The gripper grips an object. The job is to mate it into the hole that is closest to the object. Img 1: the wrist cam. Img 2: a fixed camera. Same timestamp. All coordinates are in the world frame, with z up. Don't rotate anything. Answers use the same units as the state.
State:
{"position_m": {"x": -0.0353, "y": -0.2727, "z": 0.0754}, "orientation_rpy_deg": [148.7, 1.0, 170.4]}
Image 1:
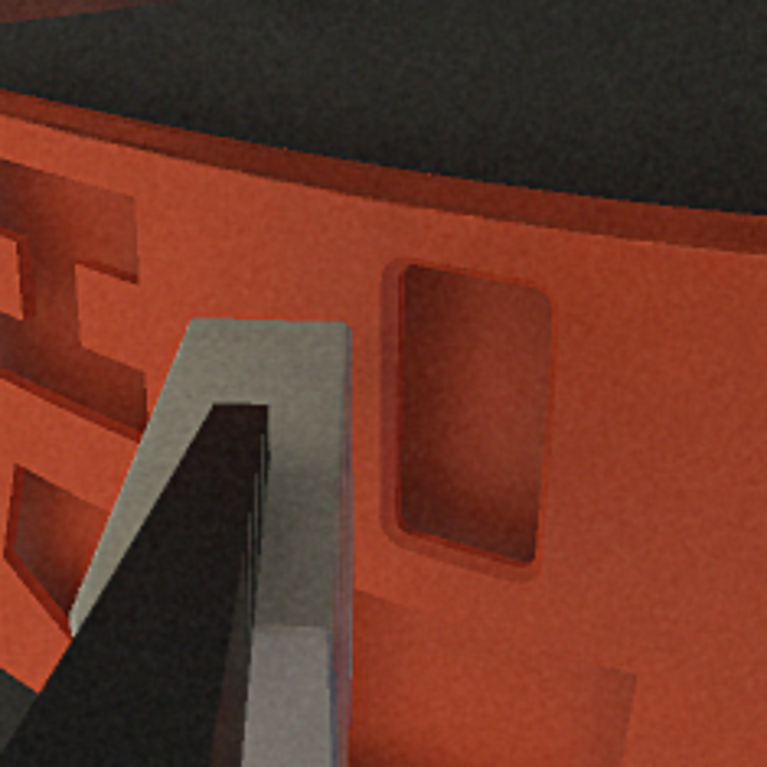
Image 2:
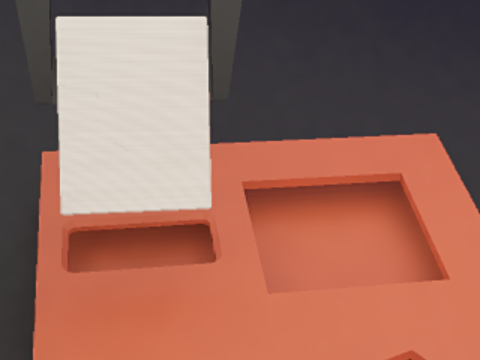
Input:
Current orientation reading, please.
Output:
[148.7, 1.0, 170.4]
